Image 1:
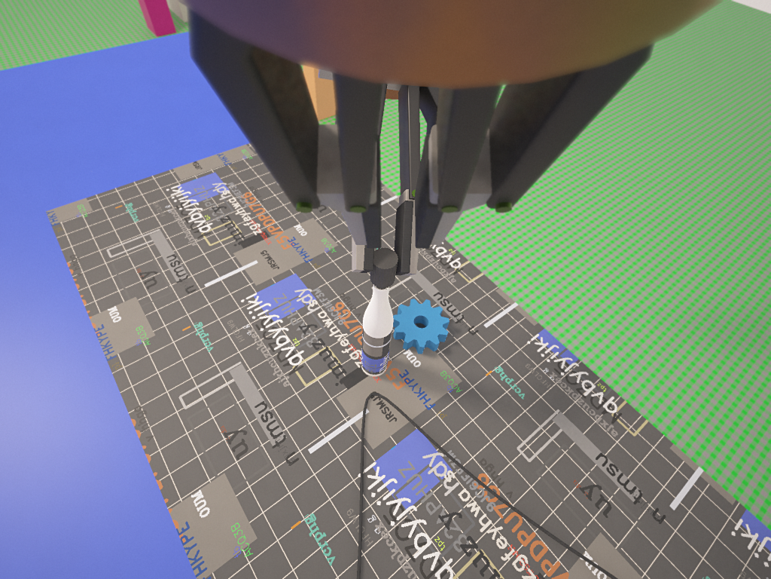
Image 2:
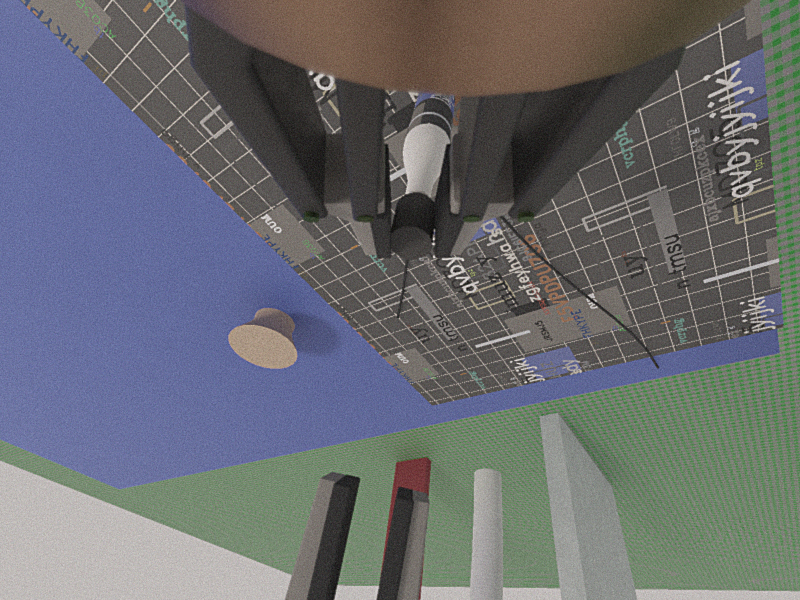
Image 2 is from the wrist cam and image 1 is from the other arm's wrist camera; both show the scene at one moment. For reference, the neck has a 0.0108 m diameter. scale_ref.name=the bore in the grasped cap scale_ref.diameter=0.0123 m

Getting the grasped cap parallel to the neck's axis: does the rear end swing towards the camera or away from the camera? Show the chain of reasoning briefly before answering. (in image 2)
If it were straight, the grasped cap would be seen about 33° from end-on
It's seen about 37° from end-on
Its rear end leans 37 - 33 = 4° away from the camera, so its leading end points towards the camera
Answer: towards

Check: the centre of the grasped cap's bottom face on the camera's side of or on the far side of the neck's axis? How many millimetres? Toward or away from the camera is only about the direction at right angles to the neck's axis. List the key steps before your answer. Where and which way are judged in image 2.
Image 2: leading end at (416, 209), neck at (417, 201)
Image 1: leading end at (382, 277), neck at (381, 284)
Let g be the gap along the axis, d the offset away from image 2's camera, and s the offset to the right in image 2
s ≈ 0.2 mm
In image 2 it looks 3.2 mm out along the axis: 0.53 g + 0.85 d = 3.2
In image 1 it looks 4.1 mm out along the axis: 0.61 g - 0.79 d = 4.1
Solving: g = 6.4 mm, d = -0.2 mm
Answer: camera's side, 0.2 mm
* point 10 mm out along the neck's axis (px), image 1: (382, 274)
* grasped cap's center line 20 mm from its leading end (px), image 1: (384, 259)
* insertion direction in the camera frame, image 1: [-0.06, 0.60, 0.80]
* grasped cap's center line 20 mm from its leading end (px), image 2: (410, 241)
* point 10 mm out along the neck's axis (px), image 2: (414, 214)
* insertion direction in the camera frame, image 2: [0.13, -0.70, 0.70]
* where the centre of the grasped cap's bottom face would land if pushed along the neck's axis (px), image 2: (417, 200)
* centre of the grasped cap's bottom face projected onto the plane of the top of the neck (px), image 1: (381, 283)

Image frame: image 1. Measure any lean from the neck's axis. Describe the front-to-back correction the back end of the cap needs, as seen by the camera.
Leaning away from the camera

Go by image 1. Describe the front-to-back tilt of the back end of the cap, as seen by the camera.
Leaning toward the camera
